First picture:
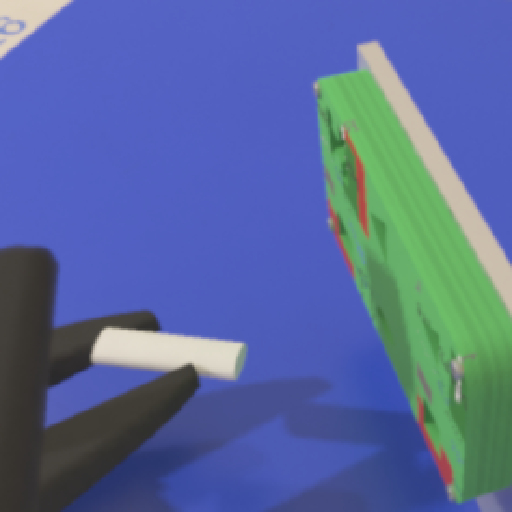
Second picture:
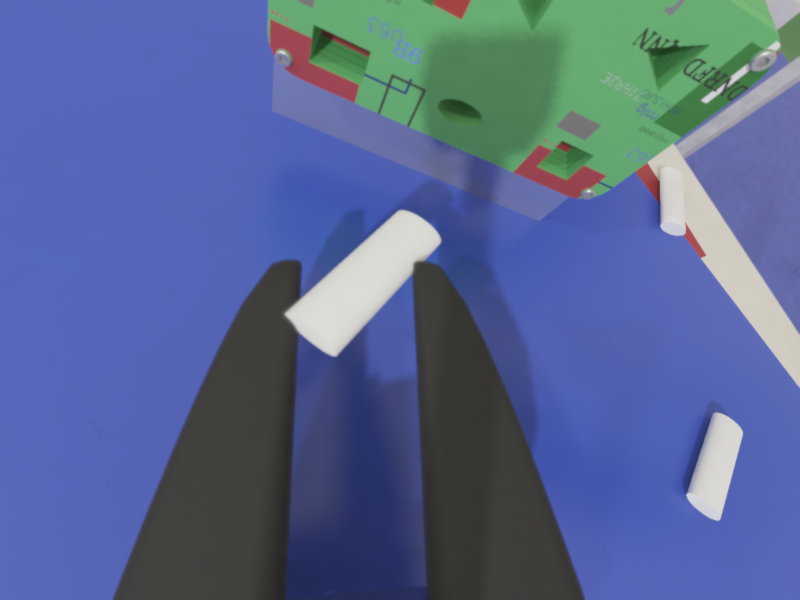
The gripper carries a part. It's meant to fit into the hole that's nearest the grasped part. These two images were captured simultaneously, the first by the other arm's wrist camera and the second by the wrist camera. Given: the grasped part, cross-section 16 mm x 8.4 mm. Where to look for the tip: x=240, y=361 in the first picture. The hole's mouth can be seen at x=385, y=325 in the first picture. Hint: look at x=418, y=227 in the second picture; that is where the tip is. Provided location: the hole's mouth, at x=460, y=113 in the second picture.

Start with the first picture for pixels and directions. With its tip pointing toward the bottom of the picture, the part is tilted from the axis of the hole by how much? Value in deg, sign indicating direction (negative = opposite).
22
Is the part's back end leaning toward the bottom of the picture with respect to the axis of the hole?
no
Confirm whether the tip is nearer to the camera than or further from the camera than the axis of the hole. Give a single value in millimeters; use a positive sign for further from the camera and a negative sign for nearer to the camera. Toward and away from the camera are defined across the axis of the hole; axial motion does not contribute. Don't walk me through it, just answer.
6.7
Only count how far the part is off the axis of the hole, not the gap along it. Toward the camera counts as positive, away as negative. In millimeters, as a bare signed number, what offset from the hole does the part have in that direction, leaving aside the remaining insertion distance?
-6.7
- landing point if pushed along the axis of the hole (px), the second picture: x=440, y=116
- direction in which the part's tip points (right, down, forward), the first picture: [0.99, 0.11, -0.06]
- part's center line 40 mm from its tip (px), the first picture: x=118, y=347
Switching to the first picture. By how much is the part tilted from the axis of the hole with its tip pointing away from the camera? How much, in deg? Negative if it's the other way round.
-17
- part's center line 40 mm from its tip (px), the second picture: x=326, y=318
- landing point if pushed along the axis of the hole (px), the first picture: x=380, y=322
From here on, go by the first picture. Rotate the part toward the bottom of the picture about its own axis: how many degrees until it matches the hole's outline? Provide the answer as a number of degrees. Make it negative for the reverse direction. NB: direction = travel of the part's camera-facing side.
13
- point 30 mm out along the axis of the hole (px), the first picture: x=295, y=350
